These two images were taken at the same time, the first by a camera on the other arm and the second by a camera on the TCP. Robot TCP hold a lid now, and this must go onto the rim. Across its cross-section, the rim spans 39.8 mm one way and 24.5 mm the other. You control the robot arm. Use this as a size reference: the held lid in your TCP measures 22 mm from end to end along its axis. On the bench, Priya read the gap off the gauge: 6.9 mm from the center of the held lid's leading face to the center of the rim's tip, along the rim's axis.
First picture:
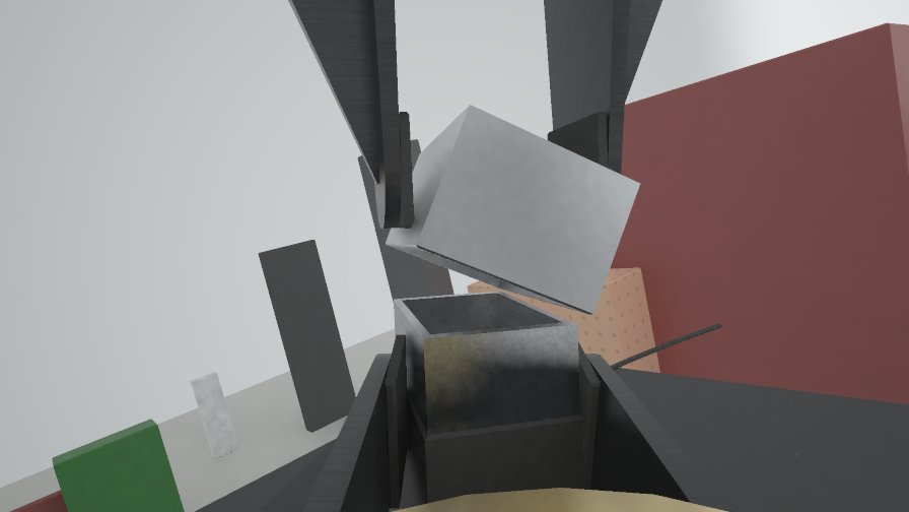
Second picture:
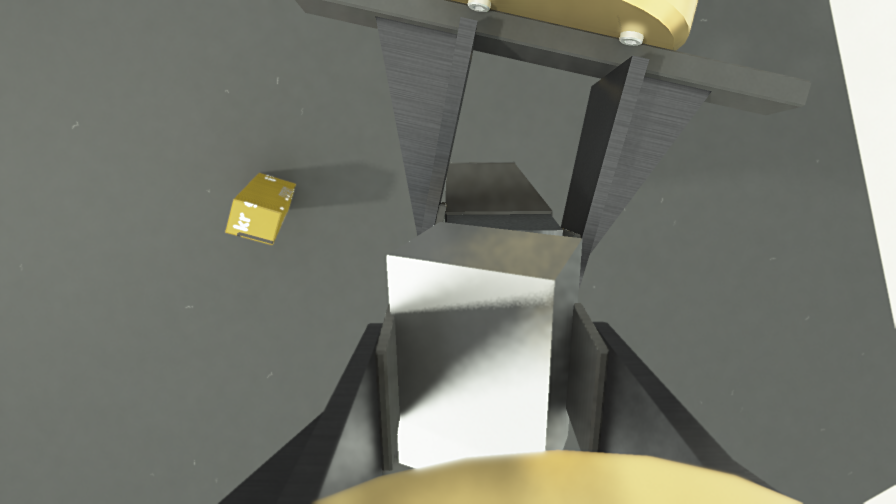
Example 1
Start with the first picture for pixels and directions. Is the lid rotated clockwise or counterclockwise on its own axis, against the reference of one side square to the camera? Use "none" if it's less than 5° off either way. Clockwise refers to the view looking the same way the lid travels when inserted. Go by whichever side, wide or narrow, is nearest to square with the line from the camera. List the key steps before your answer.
Across its leading end, its midline runs from (396, 245) to (537, 299)
Square to the camera, that would run from (396, 246) to (543, 301)
So it's rolled about 15° counterclockwise
Final answer: Counterclockwise

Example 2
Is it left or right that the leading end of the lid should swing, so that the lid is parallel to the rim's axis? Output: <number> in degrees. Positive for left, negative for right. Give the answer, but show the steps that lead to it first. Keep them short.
Leading end at (469, 273)
20 mm back along its center line: (506, 174)
If it were straight, that would be at (465, 165)
The difference has a component of 41.8 px right
At about 5.38 px/mm, that's 41.8 / 5.38 = 7.8 mm
Its rear end leans asin(7.8 / 20) = 23° that way, so its leading end points left
Final answer: -23

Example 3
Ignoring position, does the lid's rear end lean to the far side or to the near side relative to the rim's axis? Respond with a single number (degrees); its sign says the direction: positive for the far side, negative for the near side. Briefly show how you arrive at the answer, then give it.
If it were straight, the lid would be seen about 84° from end-on
It's seen about 92° from end-on
Its rear end leans 92 - 84 = 8° to the far side, so its leading end points to the near side
Final answer: 8

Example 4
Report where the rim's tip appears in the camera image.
(470, 309)

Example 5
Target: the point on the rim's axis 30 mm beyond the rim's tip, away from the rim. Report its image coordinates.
(463, 147)

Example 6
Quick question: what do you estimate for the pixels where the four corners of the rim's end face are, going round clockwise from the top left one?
(393, 299), (500, 290), (577, 324), (423, 338)

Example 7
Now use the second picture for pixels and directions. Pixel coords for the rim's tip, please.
(502, 316)

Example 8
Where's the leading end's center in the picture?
(505, 329)

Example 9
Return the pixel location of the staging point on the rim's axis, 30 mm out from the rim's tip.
(519, 392)

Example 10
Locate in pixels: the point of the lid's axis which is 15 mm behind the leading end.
(479, 365)

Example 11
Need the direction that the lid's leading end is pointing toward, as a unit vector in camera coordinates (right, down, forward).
[0.41, -0.32, 0.85]

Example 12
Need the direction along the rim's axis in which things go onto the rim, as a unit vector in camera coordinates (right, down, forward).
[0.00, -0.31, 0.95]

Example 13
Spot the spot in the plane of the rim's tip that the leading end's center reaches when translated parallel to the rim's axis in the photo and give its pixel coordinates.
(502, 316)

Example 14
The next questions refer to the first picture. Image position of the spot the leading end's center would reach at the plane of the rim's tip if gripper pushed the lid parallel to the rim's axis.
(471, 309)

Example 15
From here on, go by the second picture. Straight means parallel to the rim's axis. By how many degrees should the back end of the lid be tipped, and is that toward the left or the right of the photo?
24°, toward the right.

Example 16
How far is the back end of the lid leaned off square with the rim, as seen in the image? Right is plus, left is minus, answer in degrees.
-24°
